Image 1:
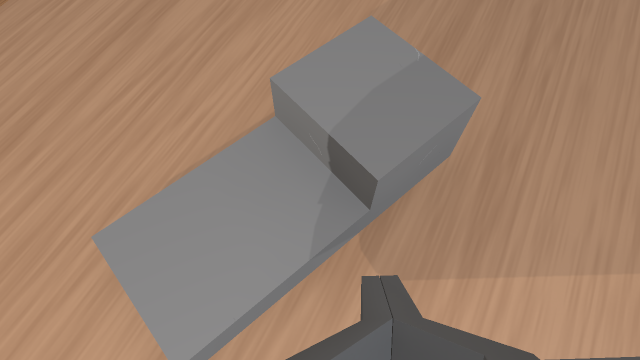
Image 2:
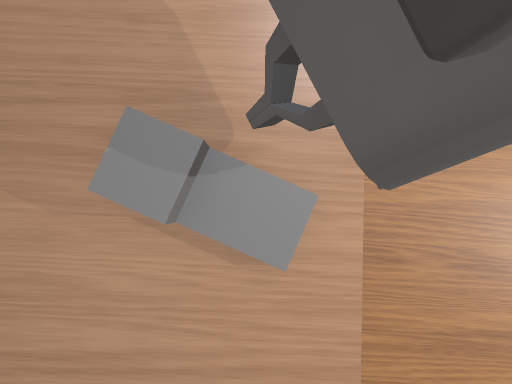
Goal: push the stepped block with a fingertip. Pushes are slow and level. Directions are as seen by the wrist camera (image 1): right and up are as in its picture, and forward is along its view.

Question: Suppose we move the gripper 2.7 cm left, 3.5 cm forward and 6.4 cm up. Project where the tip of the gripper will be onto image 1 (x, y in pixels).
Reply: [290, 105]

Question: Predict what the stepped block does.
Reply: It slides along with almost no turn.

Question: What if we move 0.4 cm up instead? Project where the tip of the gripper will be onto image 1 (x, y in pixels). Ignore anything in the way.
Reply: [378, 296]

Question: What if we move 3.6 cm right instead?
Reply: [507, 310]
